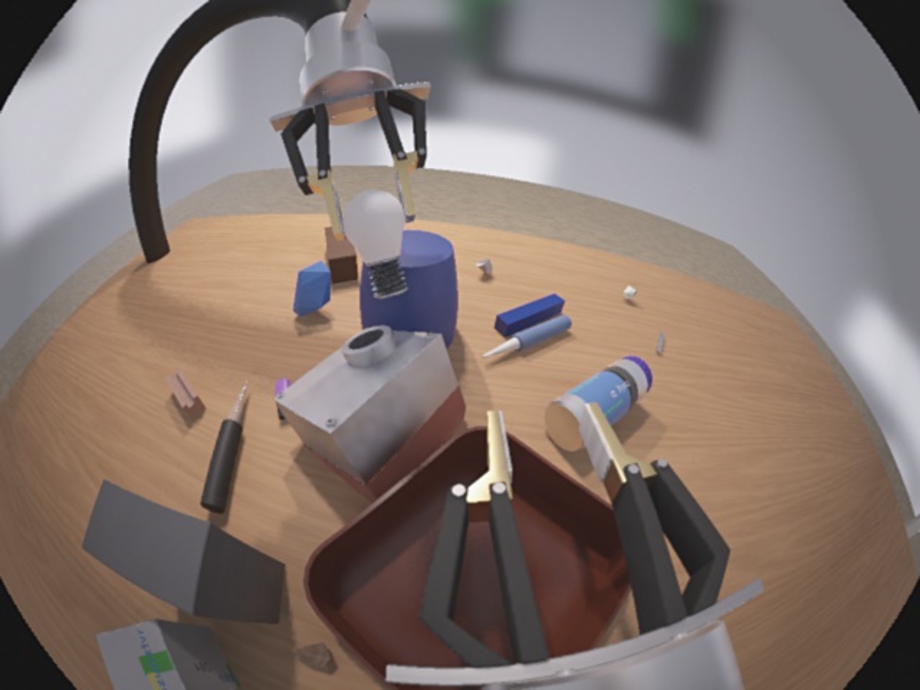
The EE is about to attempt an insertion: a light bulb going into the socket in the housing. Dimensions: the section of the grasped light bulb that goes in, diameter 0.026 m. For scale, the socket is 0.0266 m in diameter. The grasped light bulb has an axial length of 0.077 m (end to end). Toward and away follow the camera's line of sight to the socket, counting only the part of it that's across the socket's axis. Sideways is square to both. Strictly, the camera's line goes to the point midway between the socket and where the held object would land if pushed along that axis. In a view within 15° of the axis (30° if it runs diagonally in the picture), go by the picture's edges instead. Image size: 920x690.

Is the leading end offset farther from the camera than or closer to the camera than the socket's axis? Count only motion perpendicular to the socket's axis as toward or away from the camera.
farther
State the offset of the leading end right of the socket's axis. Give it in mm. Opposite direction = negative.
28.6
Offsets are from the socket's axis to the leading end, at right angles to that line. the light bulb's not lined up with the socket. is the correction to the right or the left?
to the left
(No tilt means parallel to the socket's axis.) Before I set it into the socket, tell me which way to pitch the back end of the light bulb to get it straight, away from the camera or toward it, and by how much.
Toward the camera by 5°
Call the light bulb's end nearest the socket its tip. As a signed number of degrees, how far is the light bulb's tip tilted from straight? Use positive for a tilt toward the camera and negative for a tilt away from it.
+5°
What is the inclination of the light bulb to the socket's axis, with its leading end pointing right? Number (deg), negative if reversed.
-6
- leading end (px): (391, 293)
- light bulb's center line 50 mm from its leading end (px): (375, 226)
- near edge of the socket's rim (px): (367, 346)
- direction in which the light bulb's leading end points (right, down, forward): [0.19, 0.91, 0.36]
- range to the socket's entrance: 22.1 cm
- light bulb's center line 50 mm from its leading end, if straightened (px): (368, 228)
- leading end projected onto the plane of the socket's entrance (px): (398, 314)
